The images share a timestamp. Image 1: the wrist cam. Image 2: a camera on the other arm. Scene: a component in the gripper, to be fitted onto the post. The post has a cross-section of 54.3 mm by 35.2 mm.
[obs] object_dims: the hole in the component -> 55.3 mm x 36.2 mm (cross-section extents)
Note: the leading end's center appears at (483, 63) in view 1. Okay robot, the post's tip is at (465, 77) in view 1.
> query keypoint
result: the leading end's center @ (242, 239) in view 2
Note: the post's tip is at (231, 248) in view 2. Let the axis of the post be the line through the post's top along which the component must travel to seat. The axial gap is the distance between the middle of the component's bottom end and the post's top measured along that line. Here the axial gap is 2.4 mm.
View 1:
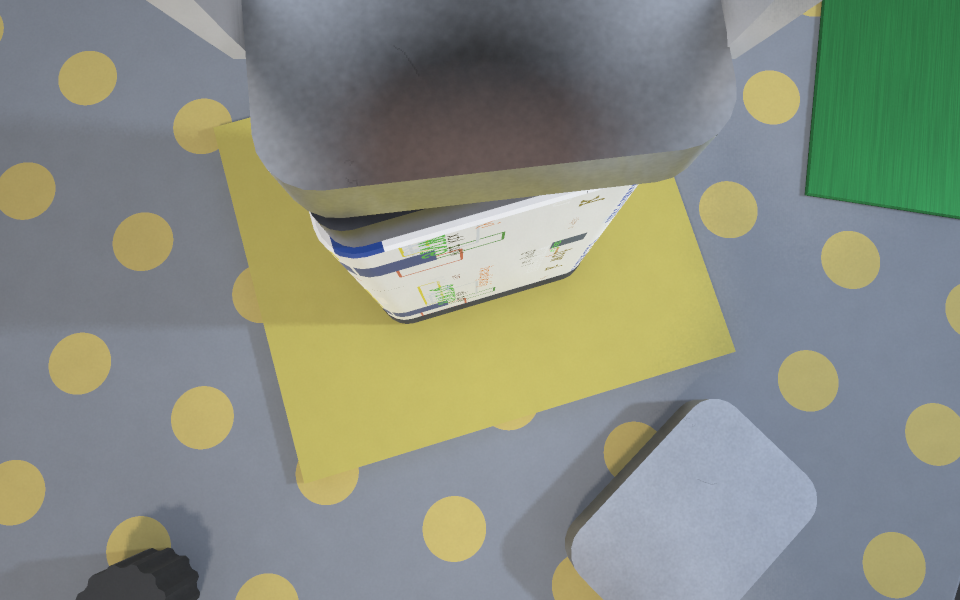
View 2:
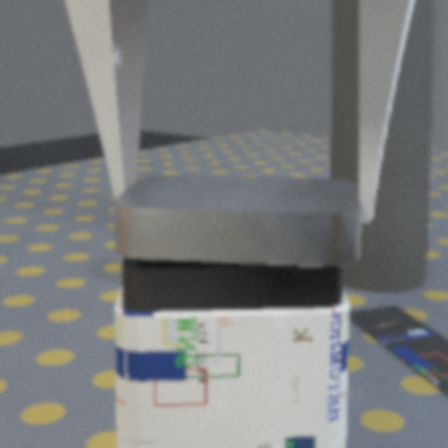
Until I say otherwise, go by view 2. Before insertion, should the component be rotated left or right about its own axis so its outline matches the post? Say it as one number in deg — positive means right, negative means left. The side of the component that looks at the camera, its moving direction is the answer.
10
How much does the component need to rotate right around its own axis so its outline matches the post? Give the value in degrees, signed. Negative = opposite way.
10
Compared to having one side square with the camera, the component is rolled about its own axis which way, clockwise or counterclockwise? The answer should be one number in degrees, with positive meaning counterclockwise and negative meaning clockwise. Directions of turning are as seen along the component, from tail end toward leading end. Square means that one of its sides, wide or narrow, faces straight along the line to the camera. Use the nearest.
-6
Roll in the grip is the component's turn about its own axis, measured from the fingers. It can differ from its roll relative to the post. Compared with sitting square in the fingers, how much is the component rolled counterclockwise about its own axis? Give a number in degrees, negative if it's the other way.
7
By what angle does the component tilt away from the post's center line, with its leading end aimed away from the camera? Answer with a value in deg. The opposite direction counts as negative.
0
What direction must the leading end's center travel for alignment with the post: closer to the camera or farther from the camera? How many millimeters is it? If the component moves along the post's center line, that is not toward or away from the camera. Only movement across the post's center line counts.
0 mm
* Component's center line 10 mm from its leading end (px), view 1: (484, 25)
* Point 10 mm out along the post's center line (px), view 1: (464, 41)
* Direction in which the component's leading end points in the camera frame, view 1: [-0.01, 0.15, 0.99]
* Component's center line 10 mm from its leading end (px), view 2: (242, 201)
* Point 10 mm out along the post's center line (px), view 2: (231, 210)
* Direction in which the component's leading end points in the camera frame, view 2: [-0.01, 0.99, 0.12]
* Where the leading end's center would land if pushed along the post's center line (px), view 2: (241, 248)
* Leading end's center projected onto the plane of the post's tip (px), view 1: (482, 71)
